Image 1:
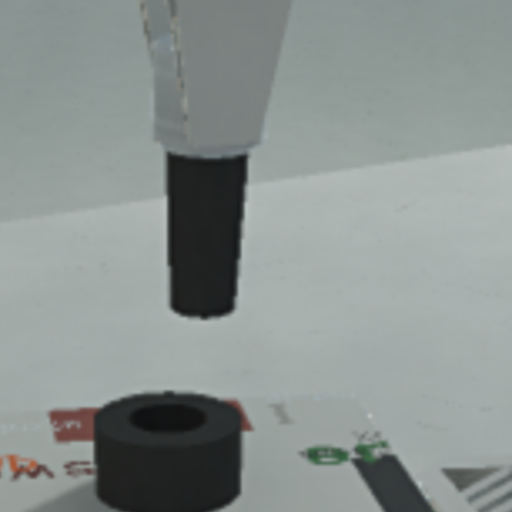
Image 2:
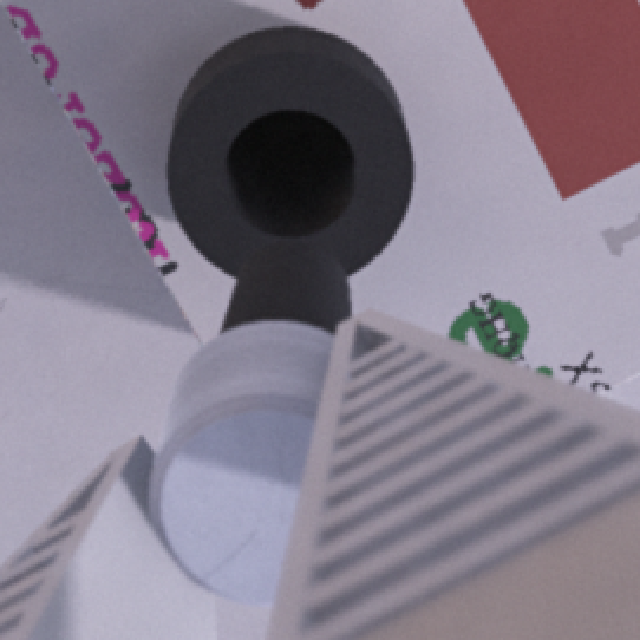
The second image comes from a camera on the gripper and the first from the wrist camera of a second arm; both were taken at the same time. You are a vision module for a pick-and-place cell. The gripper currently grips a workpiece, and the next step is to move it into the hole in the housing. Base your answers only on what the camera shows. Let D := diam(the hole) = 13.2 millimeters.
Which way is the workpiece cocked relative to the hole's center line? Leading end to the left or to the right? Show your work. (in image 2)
Leading end at (292, 294)
30 mm back along its center line: (276, 440)
If it were straight, that would be at (295, 425)
The difference has a component of 20.1 px to the left
At about 13.16 px/mm, that's 20.1 / 13.16 = 1.5 mm
Its rear end leans asin(1.5 / 30) = 3° that way, so its leading end points to the right
So: Right
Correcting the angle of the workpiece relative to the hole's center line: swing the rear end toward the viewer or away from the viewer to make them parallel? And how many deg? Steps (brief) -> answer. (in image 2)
If it were straight, the workpiece would be seen about 19° from end-on
It's seen about 22° from end-on
Its rear end leans 22 - 19 = 3° away from the viewer, so its leading end points toward the viewer
So: Toward, 3°
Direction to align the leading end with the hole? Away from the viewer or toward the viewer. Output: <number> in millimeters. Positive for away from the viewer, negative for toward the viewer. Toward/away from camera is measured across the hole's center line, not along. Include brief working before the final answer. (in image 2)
Image 2: leading end at (292, 294), hole at (290, 174)
Image 1: leading end at (202, 306), hole at (167, 418)
Let g be the gap along the axis, d the offset away from image 2's camera, and s the offset to the right in image 2
s ≈ -0.1 mm
In image 2 it looks 10.9 mm out along the axis: 0.27 g + 0.96 d = 10.9
In image 1 it looks 17.5 mm out along the axis: 0.93 g - 0.11 d + 0.35 s = 17.5
Solving: g = 19.5 mm, d = 5.9 mm
So: -5.9
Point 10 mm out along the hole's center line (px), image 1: (167, 360)
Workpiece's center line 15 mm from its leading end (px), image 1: (205, 214)
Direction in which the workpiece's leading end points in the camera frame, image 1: [-0.01, 0.85, 0.52]
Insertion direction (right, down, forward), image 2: [-0.01, -0.34, 0.94]
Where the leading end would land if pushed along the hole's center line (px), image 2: (290, 230)
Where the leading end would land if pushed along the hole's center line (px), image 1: (201, 422)
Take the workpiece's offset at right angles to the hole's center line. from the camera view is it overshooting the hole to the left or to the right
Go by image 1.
to the right
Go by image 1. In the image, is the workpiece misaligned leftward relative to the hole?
No
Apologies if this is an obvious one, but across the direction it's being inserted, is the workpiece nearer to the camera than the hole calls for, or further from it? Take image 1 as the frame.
nearer
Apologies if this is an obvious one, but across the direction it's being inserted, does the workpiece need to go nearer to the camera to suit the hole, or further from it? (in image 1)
further
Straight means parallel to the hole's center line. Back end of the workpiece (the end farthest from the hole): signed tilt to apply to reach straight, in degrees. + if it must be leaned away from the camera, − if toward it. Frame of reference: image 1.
3°
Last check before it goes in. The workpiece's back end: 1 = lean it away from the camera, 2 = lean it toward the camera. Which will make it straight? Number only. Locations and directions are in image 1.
1
